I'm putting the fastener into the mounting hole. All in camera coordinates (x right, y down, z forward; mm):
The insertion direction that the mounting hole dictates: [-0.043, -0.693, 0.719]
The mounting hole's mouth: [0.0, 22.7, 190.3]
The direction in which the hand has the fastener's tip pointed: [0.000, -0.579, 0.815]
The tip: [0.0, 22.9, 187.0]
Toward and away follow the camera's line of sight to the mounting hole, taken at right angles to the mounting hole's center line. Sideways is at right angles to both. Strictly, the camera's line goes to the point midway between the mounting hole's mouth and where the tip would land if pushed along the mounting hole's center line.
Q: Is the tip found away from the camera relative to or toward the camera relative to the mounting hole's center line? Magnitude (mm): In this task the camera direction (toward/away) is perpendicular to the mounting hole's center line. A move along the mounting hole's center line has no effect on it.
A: toward, 2.2 mm
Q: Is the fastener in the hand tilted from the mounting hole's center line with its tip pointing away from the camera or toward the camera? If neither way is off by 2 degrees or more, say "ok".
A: away
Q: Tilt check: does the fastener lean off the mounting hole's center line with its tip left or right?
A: right
